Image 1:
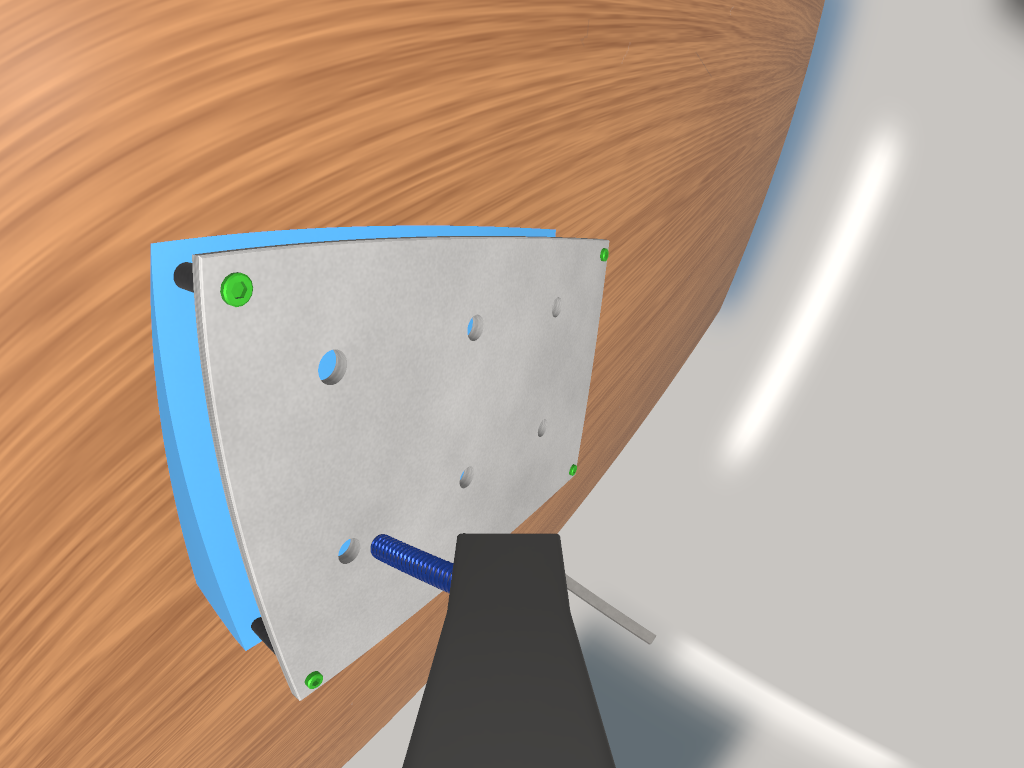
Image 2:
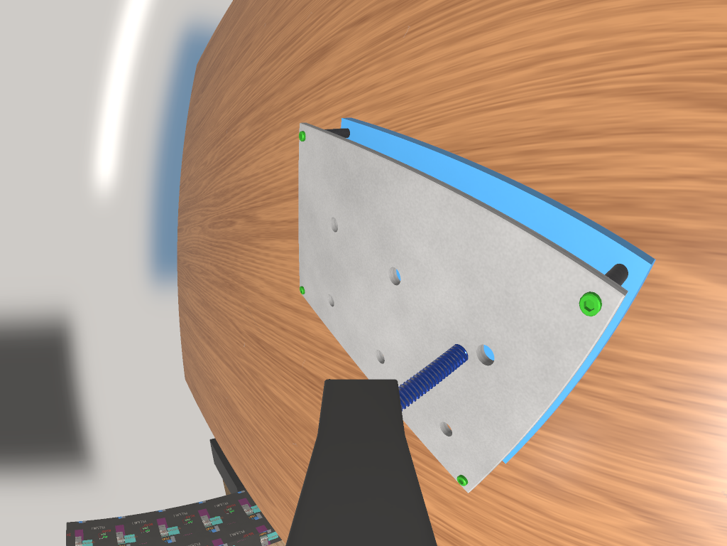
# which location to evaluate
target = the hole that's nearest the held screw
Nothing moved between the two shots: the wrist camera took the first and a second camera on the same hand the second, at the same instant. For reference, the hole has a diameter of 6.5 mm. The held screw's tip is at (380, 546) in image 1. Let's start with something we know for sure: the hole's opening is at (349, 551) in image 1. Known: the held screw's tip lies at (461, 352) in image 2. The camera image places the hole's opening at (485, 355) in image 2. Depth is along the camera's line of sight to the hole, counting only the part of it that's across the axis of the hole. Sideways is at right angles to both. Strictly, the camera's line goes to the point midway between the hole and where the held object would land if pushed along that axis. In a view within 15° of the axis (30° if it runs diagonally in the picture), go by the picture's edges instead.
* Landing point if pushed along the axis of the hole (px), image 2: (471, 346)
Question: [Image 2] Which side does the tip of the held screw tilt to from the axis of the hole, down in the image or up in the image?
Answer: Up
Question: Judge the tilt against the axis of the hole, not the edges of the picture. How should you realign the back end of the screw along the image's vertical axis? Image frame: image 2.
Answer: Tilt it up
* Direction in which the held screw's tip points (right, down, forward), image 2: [0.81, -0.43, 0.39]
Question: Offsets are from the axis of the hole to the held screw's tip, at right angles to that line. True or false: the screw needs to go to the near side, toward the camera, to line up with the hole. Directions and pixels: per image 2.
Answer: True
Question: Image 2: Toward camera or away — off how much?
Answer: 3 mm away from the camera.
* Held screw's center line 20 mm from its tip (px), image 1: (447, 576)
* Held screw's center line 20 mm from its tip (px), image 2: (407, 393)
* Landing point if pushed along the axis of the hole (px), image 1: (366, 537)
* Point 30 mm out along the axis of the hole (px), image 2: (402, 406)
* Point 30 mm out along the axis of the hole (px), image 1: (456, 621)
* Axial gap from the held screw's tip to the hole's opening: 4 mm
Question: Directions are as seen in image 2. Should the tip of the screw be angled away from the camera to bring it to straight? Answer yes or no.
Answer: yes
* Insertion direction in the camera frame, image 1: [-0.84, -0.26, 0.48]
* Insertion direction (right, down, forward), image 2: [0.83, -0.26, 0.50]
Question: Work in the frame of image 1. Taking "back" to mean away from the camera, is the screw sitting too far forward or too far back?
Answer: too far back
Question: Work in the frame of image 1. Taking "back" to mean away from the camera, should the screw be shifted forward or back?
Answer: forward
